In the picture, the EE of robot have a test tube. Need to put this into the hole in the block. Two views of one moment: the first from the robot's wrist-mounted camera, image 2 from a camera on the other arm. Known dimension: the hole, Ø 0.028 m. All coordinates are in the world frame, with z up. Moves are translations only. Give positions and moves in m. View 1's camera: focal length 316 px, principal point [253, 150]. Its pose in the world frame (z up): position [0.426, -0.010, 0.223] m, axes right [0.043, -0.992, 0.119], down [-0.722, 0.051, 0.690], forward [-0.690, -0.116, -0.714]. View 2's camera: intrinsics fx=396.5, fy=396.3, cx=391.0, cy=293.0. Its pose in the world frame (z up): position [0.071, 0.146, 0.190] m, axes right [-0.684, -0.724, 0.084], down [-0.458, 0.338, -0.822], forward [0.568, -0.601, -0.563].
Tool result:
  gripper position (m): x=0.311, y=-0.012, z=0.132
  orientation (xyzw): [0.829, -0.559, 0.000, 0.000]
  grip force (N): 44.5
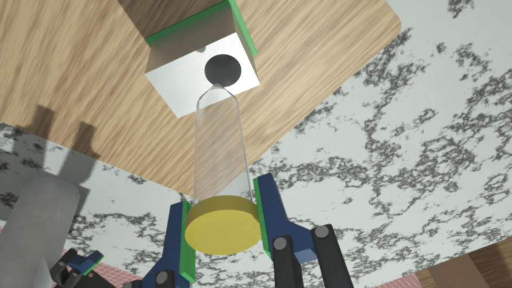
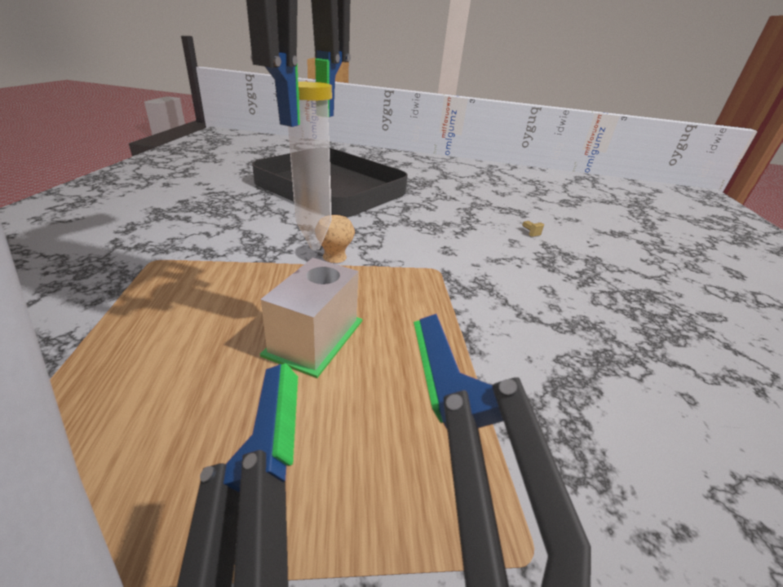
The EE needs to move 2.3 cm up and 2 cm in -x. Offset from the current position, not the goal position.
x=-0.020, y=0.000, z=0.023
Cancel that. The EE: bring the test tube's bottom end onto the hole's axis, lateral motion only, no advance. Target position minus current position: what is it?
x=-0.002, y=-0.005, z=0.000
